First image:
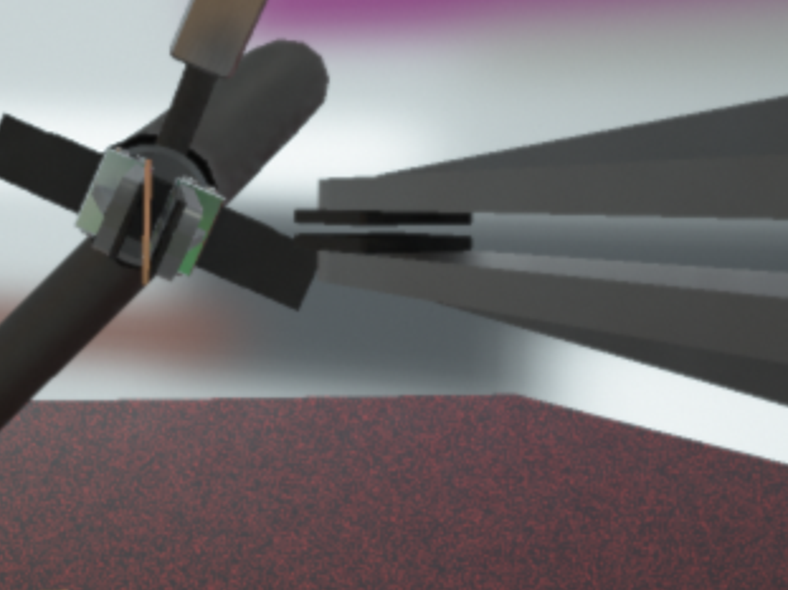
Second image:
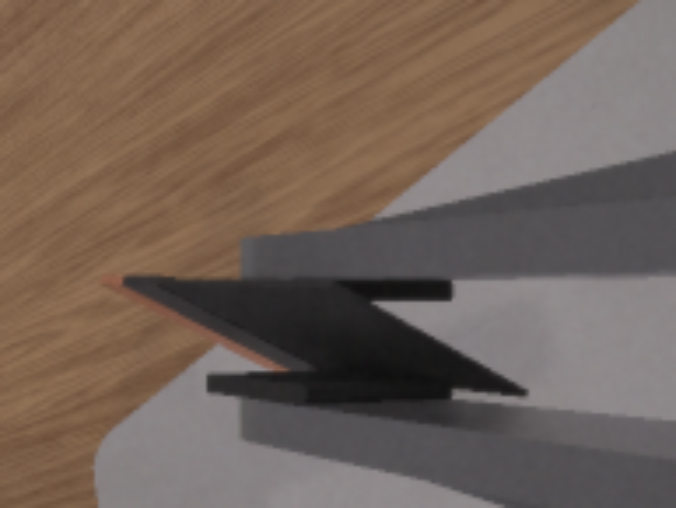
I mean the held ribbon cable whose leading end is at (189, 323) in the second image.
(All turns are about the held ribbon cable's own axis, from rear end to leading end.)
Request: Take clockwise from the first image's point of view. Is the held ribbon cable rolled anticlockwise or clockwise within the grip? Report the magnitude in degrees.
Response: anticlockwise, 22.7 degrees
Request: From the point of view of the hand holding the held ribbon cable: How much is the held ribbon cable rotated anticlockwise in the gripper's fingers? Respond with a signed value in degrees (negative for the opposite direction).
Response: -22.7
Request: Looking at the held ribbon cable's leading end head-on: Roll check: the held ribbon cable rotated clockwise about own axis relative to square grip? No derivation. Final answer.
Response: no
